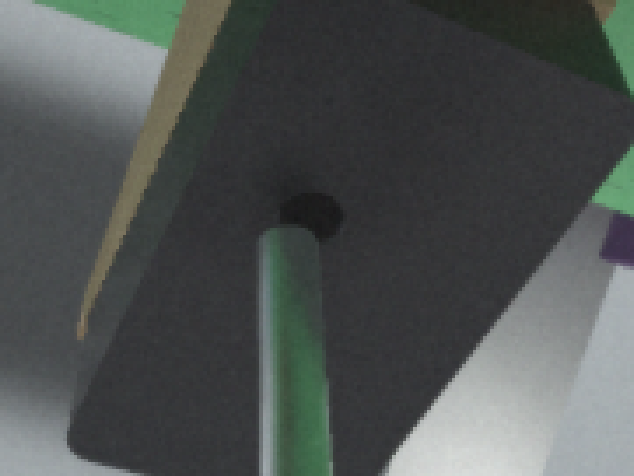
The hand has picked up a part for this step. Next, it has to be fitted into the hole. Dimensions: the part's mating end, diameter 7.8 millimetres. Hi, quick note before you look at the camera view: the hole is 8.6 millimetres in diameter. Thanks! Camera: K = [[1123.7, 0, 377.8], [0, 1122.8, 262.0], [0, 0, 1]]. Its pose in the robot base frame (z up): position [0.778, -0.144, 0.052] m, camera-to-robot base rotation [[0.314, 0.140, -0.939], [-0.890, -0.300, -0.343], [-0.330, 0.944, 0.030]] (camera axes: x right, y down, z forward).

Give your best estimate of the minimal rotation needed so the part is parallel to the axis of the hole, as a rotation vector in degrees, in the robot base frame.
[-3, 8, 4]

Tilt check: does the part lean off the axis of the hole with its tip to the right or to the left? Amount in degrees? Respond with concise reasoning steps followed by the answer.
Tip at [287, 245]
30 mm back along its center line: [295, 450]
If it were straight, that would be at [289, 425]
The difference has a component of 5.0 px to the right
At about 9.21 px/mm, that's 5.0 / 9.21 = 0.5 mm
Its back end leans asin(0.5 / 30) = 1° that way, so its tip points to the left
Answer: 1° left

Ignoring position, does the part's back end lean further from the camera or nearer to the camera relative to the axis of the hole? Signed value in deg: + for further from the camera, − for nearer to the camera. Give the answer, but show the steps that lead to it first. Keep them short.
If it were straight, the part would be seen about 40° from end-on
It's seen about 49° from end-on
Its back end leans 49 - 40 = 9° further from the camera, so its tip points nearer to the camera
Answer: 9

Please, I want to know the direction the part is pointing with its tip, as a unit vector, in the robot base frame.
[-0.73, 0.08, -0.68]

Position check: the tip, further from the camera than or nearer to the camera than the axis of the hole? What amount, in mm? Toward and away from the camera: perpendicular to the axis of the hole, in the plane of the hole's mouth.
0.4 mm nearer

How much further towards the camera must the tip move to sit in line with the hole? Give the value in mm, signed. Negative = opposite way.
-0.4

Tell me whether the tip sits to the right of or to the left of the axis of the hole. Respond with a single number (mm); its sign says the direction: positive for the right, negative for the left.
-3.1
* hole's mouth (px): [310, 220]
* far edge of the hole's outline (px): [311, 245]
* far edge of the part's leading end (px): [288, 265]
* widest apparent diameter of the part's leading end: 61 px
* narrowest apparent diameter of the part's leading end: 40 px
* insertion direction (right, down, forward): [-0.07, -0.66, 0.75]
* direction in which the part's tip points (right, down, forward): [-0.08, -0.77, 0.64]
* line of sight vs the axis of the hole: 39°
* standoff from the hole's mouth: 5.5 mm
